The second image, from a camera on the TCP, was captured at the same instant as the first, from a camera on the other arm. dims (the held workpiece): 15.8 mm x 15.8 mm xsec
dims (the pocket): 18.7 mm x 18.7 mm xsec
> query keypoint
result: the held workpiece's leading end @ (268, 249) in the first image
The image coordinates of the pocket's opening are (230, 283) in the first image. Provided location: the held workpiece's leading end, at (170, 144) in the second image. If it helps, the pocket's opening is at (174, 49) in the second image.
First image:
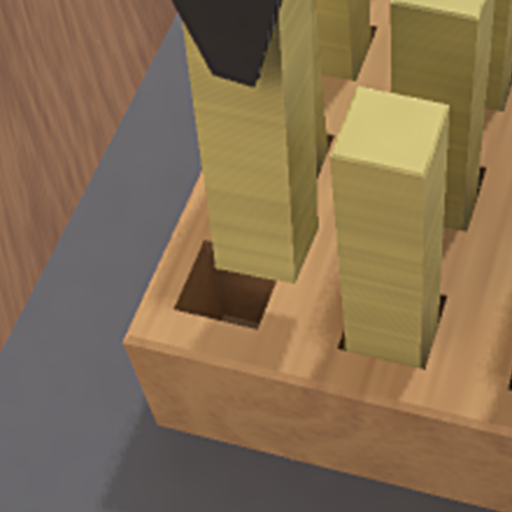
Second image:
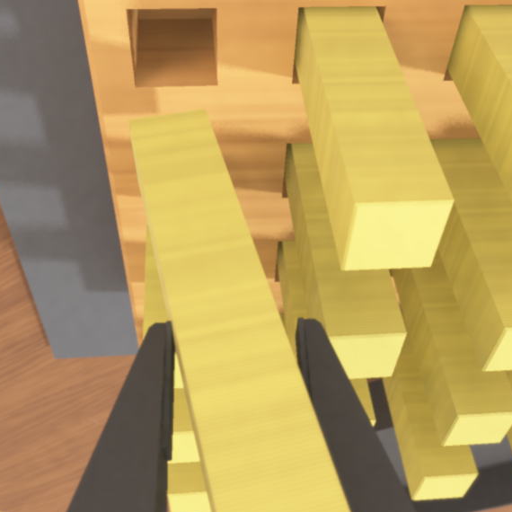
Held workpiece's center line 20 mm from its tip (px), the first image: (261, 170)
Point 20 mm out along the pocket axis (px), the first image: (216, 226)
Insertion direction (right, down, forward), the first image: [0.00, 0.48, 0.88]
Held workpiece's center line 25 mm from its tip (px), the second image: (193, 225)
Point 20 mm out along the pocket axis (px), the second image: (174, 104)
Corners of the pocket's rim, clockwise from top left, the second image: (125, 9), (216, 8), (217, 85), (135, 87)
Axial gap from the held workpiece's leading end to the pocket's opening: 18.4 mm
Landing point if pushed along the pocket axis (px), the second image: (170, 93)
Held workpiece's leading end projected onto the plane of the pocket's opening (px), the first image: (277, 301)

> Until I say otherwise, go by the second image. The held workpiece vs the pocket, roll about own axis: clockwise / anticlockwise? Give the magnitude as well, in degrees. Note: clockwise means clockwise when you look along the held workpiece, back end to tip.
1° anticlockwise

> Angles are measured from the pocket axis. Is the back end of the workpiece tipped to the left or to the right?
right

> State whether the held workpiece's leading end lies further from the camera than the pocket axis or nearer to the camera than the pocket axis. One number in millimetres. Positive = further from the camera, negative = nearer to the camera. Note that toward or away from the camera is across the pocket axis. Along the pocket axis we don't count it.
11.1

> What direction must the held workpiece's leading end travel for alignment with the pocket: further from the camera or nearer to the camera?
Nearer

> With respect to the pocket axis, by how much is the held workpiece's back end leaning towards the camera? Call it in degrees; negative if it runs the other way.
1

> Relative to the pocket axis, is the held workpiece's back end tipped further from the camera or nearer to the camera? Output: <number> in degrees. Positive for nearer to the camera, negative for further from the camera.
1

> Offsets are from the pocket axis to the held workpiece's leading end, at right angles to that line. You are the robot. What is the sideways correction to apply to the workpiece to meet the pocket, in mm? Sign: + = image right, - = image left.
+1.0 mm

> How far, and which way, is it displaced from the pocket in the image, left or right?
1.0 mm left
